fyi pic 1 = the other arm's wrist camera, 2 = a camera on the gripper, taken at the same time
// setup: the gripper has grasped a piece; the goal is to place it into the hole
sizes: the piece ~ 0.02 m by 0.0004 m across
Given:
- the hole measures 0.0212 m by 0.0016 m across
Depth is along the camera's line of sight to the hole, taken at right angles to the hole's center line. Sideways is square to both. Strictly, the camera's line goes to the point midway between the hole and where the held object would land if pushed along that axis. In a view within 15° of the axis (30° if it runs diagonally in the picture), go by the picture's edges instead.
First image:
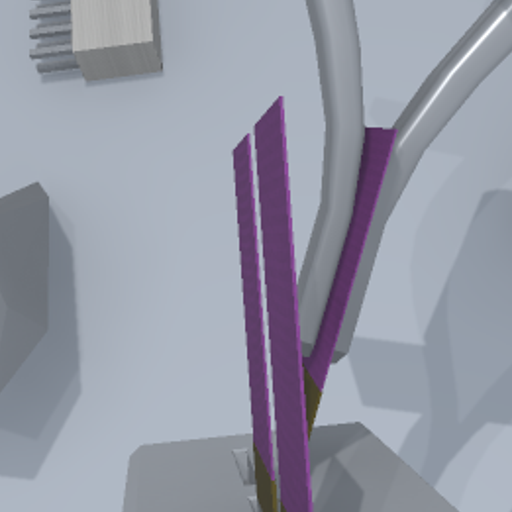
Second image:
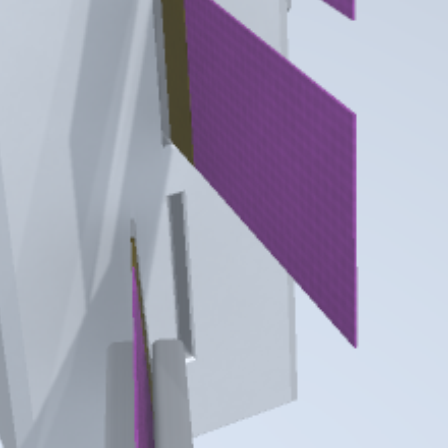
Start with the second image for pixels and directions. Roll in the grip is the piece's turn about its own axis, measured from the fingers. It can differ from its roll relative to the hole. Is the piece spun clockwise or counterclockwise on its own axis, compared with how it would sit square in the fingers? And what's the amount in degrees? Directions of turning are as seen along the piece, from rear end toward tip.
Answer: 4 degrees counterclockwise
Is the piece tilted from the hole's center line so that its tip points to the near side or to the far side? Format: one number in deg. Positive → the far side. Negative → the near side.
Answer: 14
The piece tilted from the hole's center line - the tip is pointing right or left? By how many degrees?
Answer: 15 degrees right
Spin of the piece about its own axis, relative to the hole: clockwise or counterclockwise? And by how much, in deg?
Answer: 1 degree counterclockwise
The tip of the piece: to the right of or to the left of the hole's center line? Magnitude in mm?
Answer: 4.8 mm left
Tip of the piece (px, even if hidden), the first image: (286, 449)
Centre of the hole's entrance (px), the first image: (246, 465)
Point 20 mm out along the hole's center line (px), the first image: (234, 301)
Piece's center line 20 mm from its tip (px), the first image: (331, 293)
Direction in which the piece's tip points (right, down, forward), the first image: [-0.28, 0.96, 0.03]
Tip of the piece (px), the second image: (142, 304)
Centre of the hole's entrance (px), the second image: (181, 280)
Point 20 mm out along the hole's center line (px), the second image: (263, 393)
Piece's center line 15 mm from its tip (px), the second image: (145, 388)
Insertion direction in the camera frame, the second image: [-0.42, -0.30, 0.86]
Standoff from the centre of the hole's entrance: 1.3 mm
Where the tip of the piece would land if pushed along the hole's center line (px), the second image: (138, 297)
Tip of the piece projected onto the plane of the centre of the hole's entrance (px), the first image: (287, 460)
